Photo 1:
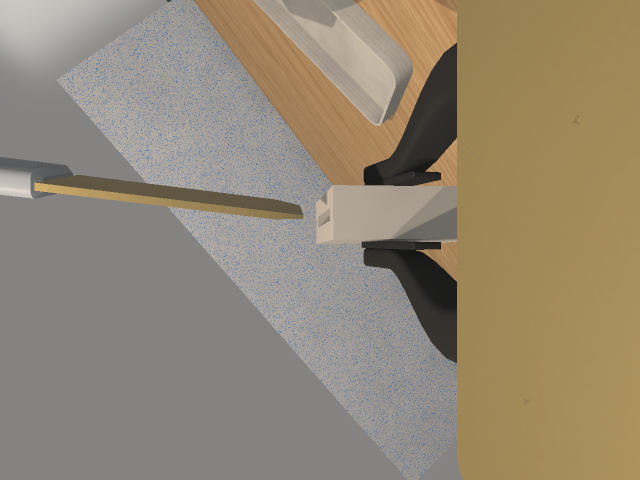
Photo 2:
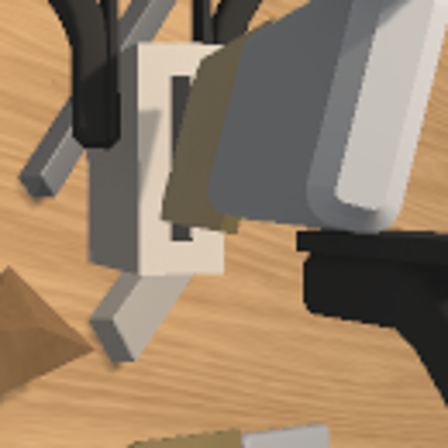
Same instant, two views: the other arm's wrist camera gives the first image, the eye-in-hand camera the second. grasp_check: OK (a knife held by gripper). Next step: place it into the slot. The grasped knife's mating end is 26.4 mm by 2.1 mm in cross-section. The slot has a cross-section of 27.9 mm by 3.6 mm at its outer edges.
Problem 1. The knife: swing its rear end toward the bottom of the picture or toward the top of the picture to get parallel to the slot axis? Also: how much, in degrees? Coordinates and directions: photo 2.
0°

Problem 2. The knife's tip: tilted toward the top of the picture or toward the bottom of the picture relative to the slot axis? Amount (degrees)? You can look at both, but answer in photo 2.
0°

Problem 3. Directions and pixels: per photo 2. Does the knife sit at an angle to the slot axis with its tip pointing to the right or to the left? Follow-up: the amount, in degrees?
right, 7°

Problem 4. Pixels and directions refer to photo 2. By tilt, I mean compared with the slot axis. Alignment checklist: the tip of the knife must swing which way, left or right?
left

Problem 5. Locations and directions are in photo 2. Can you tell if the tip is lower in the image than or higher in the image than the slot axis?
higher

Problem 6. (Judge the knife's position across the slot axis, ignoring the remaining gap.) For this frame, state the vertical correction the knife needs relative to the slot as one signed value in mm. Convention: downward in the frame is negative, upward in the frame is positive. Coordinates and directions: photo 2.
-2.5 mm

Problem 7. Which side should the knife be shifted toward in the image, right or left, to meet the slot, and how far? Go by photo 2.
Right, 1.9 mm

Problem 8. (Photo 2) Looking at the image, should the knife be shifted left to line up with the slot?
No

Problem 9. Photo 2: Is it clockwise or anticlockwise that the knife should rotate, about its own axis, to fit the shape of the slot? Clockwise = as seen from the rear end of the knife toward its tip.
anticlockwise

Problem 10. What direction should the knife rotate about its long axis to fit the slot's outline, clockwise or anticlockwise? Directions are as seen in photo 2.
anticlockwise

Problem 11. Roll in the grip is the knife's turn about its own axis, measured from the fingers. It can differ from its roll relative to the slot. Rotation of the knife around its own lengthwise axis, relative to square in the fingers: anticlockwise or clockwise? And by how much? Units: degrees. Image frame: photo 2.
clockwise, 15°

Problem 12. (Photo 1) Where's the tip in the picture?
[301, 211]

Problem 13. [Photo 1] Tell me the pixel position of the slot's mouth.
[323, 218]

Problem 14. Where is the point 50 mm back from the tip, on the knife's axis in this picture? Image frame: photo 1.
[131, 190]

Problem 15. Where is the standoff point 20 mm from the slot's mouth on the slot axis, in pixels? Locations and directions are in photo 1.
[258, 218]

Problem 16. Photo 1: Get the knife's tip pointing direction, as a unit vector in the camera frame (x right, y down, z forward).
[0.99, 0.11, 0.12]

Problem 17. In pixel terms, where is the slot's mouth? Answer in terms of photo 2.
[180, 158]

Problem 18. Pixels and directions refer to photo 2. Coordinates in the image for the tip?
[180, 142]

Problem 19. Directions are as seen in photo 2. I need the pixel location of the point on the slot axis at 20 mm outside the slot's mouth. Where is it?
[212, 156]

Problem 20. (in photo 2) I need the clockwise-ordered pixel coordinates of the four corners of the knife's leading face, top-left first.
[191, 85], [197, 86], [168, 200], [162, 199]

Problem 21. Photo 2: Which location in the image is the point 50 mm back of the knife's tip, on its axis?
[228, 131]

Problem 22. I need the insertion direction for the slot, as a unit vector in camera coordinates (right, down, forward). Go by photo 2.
[-0.22, 0.01, 0.97]

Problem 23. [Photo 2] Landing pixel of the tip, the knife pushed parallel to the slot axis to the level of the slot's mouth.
[169, 144]

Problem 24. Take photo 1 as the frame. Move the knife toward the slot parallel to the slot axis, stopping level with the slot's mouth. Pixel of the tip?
[324, 211]
